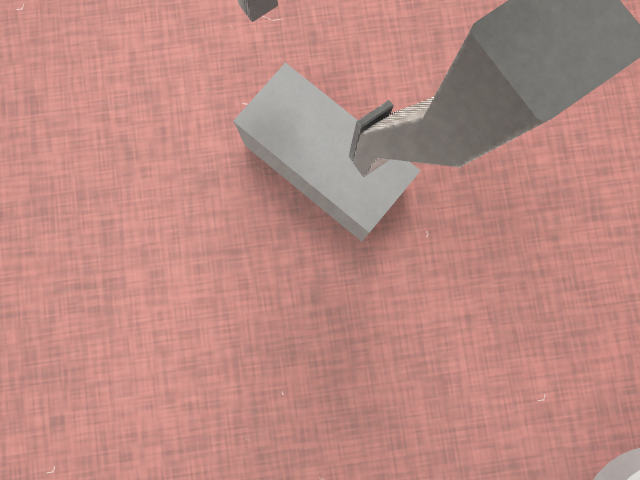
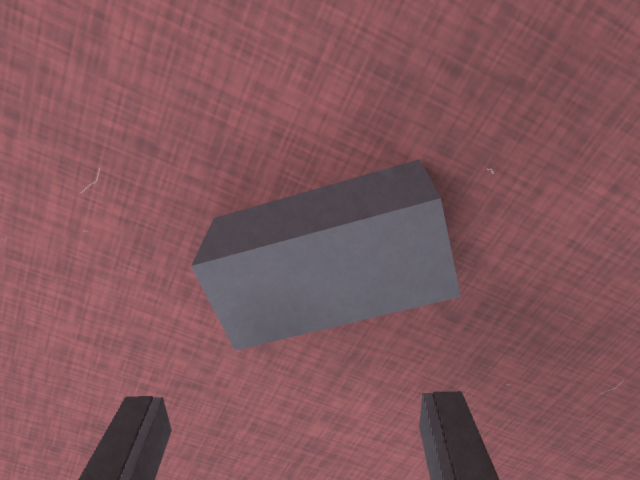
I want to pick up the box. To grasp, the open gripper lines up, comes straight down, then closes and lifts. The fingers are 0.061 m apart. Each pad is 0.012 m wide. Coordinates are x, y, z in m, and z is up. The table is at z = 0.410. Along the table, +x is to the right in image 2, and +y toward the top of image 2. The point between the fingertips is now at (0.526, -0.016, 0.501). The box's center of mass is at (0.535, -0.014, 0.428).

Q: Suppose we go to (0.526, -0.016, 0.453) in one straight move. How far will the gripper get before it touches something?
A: All the way
